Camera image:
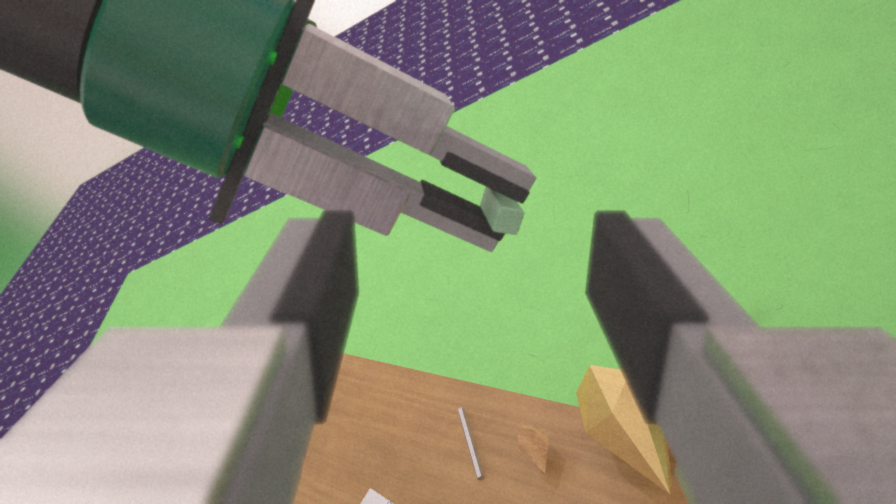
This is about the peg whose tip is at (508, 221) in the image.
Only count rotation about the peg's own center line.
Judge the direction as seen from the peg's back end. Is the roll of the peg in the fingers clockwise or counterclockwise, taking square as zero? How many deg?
clockwise, 13°

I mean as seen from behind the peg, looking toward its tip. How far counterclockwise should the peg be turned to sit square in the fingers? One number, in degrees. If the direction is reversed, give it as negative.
13
